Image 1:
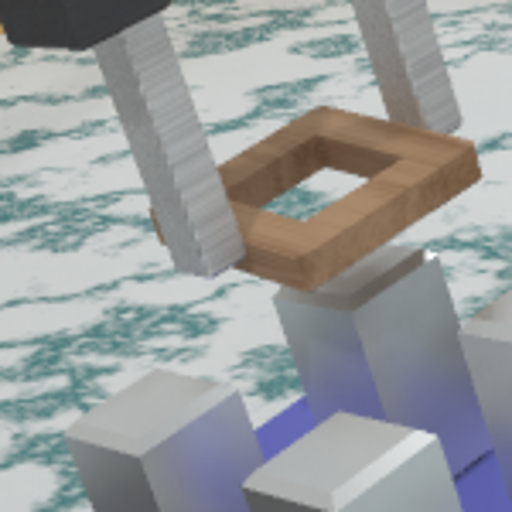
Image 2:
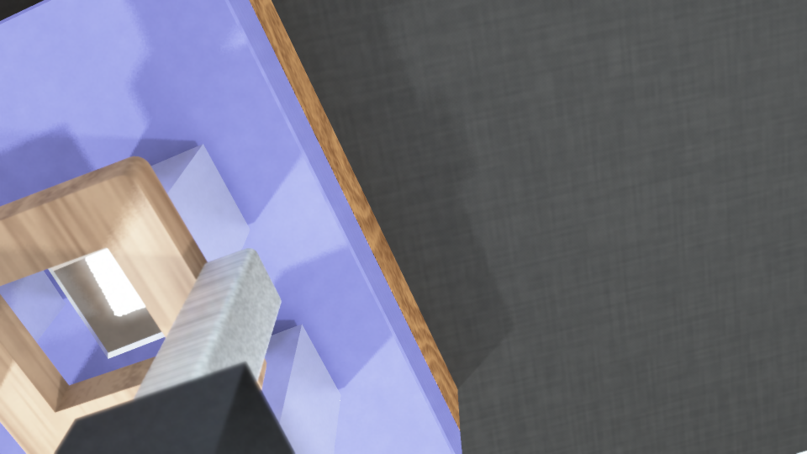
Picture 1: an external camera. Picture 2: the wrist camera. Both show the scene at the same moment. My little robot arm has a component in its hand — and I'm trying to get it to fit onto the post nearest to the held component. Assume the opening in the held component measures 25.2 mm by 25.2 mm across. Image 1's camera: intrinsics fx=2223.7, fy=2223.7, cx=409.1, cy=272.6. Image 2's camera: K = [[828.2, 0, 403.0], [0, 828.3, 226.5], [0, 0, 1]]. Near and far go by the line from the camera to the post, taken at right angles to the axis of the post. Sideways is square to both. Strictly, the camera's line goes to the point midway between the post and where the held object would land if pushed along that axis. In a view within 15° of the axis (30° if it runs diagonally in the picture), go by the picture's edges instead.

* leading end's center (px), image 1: (319,210)
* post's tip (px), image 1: (351,266)
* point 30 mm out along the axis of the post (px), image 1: (302,120)
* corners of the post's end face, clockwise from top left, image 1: (282,285), (353,238), (420,248), (348,296)
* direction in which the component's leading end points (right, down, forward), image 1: [0.23, 0.85, 0.47]
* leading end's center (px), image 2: (93,309)
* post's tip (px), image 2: (125,295)
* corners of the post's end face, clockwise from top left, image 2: (53,270), (144,233), (195,318), (108,352)
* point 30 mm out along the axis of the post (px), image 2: (63,390)
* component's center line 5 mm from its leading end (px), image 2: (83,327)
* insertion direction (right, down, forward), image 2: [0.00, -0.40, 0.92]
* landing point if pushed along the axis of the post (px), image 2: (114,278)
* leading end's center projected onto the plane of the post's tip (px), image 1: (338,264)

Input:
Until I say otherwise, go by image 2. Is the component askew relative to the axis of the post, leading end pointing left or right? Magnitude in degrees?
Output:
left, 4 deg

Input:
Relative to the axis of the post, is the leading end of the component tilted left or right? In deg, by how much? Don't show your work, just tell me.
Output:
left, 4 deg

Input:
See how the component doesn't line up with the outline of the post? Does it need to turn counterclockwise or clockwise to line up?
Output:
counterclockwise

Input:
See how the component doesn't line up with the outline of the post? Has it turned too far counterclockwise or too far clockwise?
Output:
clockwise

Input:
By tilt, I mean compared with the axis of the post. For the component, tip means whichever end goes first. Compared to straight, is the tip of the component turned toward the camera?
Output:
Yes

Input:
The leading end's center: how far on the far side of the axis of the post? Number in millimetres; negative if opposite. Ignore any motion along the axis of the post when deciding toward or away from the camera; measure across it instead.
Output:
-1.9

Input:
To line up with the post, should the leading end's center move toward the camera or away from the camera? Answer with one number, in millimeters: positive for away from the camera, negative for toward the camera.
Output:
1.9

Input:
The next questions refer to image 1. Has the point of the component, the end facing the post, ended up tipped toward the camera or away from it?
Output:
Away from it

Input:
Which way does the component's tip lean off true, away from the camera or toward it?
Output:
Away
